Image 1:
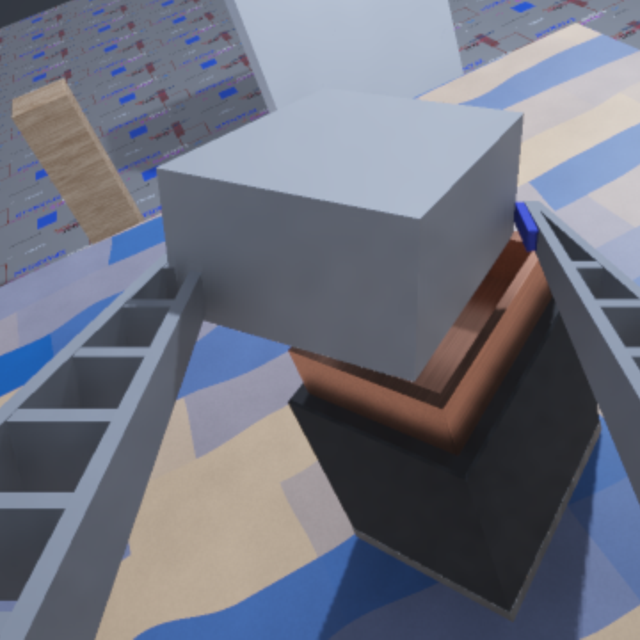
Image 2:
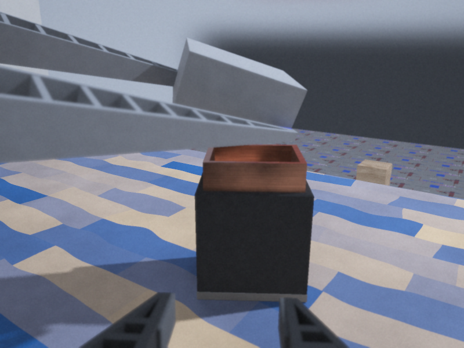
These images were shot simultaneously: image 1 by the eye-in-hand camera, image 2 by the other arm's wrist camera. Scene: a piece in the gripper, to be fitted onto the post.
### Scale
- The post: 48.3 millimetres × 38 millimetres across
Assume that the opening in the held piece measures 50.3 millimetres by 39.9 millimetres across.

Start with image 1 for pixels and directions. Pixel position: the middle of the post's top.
[422, 293]
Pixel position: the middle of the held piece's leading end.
[360, 270]
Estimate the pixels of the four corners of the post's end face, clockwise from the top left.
[406, 209], [551, 238], [443, 409], [287, 350]
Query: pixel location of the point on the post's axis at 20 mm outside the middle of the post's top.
[399, 221]
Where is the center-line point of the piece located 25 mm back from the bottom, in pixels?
[360, 142]
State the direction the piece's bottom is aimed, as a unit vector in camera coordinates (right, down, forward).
[0.00, 0.92, 0.40]
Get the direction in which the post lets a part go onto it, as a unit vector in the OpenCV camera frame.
[0.26, 0.78, 0.57]
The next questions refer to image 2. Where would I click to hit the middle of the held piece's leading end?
[225, 113]
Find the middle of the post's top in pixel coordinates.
[253, 152]
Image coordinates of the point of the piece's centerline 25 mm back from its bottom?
[242, 64]
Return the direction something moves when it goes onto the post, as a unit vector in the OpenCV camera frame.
[0.00, 0.95, 0.30]
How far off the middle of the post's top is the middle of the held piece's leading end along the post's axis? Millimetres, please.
20 mm
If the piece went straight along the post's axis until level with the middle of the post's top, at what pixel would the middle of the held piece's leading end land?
[225, 152]
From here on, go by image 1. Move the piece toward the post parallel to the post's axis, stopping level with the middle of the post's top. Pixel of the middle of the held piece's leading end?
[387, 342]
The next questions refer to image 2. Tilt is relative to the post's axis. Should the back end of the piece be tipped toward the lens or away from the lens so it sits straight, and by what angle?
Away from the lens, 6°
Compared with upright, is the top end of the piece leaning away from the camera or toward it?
toward
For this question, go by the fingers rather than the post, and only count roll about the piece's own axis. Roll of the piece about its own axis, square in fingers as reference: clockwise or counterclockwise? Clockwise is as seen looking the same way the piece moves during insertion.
Clockwise
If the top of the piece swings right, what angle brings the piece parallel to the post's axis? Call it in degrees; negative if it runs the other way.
-19
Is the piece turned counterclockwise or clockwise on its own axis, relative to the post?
Counterclockwise
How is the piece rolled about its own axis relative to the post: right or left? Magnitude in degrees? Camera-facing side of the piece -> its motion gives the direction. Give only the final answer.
Right, 11 degrees
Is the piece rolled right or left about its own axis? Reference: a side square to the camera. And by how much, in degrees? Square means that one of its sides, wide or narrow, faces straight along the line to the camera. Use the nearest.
Right, 12 degrees
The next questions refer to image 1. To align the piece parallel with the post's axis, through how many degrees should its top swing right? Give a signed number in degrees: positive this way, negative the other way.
-17
